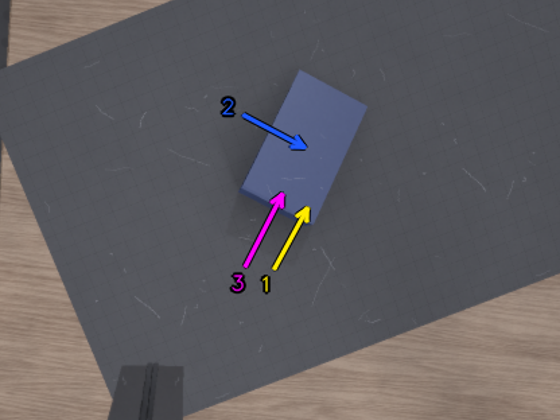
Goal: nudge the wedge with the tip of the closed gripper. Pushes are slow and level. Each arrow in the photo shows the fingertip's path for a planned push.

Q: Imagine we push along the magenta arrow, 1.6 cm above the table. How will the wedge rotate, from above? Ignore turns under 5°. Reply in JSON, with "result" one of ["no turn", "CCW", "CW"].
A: {"result": "no turn"}
